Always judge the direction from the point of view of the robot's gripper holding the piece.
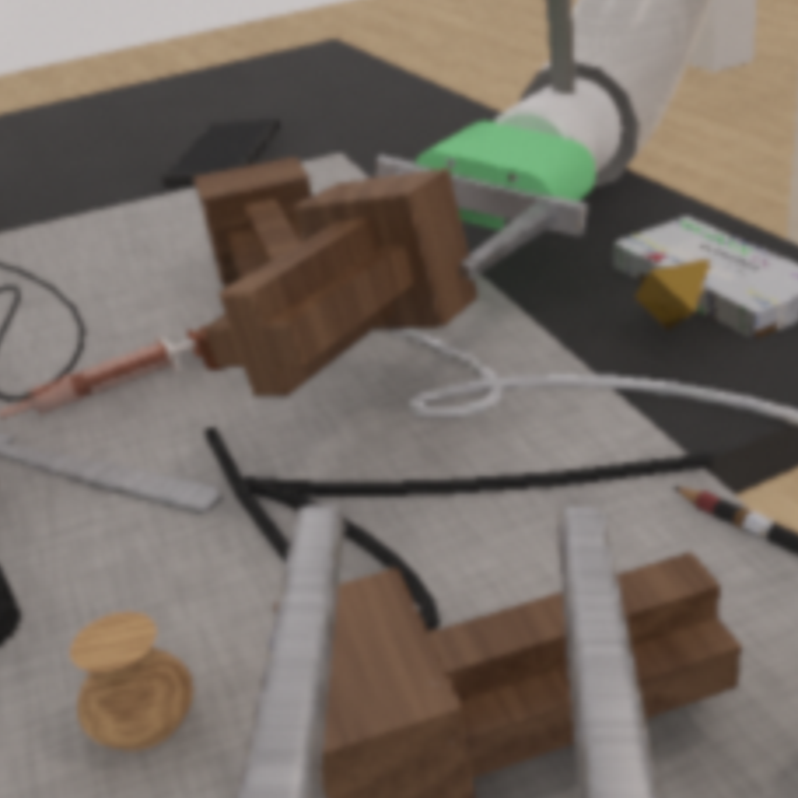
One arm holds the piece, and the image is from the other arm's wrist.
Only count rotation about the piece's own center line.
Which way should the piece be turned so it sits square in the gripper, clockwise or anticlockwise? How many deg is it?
anticlockwise, 18.5°
